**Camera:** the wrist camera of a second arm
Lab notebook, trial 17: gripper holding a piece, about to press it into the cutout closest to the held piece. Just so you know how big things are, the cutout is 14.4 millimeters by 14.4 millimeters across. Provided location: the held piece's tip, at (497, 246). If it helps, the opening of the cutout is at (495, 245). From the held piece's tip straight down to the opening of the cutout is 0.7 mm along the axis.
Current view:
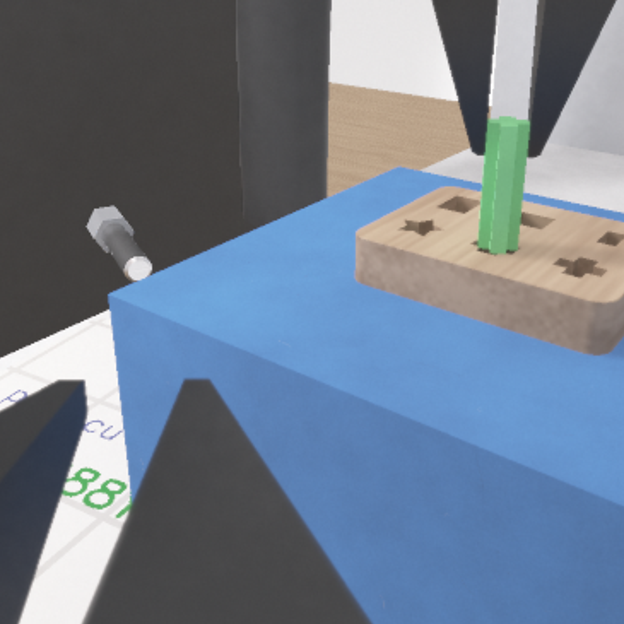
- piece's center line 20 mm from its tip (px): (502, 189)
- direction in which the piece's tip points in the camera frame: [0.00, 0.93, 0.38]
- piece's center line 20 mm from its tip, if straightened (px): (502, 189)
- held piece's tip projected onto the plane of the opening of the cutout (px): (497, 248)
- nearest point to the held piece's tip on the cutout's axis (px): (495, 243)

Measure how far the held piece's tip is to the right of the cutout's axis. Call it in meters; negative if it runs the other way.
0.0006

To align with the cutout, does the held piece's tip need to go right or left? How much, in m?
0.0006 m left

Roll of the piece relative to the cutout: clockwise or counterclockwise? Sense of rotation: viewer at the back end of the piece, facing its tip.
counterclockwise

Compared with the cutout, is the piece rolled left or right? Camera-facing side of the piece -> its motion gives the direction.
right

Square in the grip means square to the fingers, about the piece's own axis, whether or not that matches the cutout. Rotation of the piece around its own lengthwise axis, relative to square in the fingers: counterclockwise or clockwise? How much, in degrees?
0°

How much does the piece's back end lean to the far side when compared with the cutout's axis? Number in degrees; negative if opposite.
0

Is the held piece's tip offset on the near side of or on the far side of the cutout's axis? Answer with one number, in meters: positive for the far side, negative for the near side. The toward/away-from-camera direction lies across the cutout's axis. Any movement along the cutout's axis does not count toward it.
-0.0020
